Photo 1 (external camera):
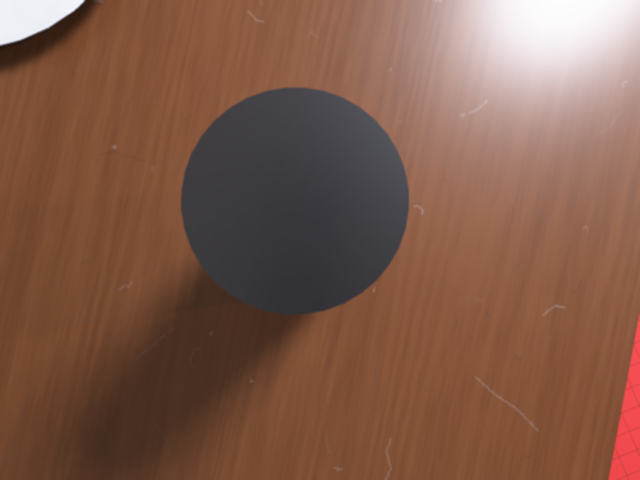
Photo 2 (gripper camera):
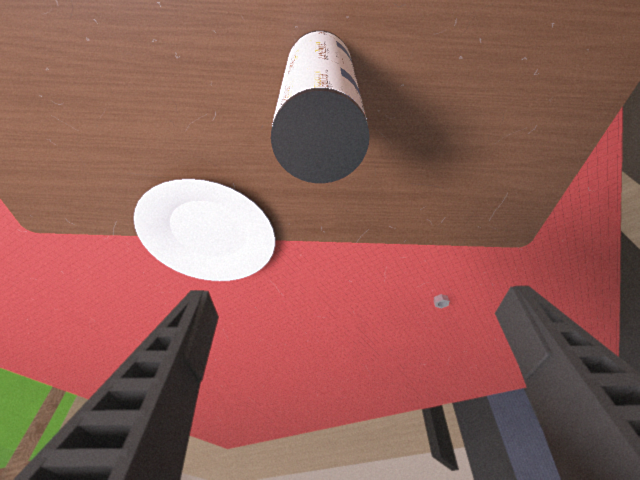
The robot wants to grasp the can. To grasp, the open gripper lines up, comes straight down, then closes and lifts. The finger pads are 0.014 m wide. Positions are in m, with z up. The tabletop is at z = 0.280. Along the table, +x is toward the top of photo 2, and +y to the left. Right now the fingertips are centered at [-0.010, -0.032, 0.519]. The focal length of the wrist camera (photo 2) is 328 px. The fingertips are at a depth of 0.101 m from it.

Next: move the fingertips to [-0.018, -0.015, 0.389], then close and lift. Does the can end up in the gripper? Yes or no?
Yes
